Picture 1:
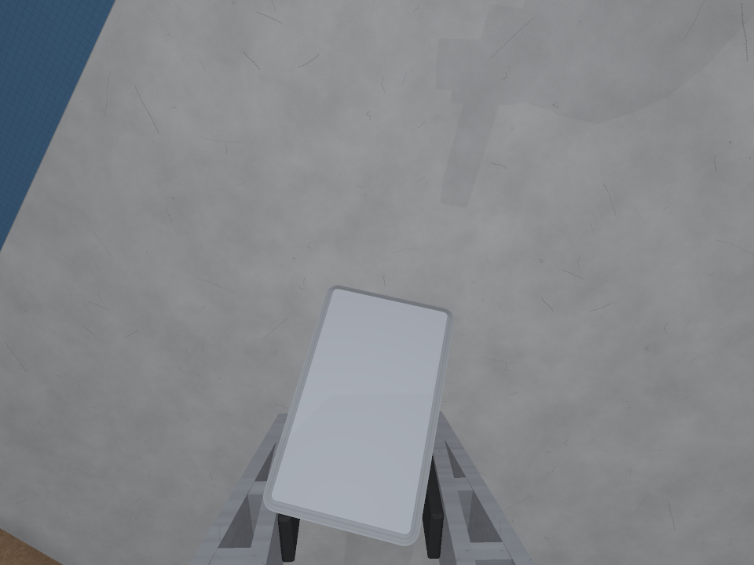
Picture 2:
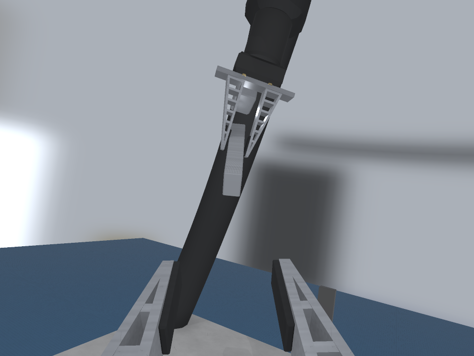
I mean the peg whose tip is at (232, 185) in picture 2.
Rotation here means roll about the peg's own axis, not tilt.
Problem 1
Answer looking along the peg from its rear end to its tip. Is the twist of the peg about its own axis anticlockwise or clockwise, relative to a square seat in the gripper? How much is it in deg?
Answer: 14 deg clockwise

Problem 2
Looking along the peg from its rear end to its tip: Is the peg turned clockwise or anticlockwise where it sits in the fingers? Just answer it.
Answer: clockwise

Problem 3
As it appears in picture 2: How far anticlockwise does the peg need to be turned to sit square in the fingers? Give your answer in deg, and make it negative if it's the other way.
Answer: -14

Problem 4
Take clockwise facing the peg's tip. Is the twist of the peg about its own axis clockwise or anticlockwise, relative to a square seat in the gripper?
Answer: anticlockwise

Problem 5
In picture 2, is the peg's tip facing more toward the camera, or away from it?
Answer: toward
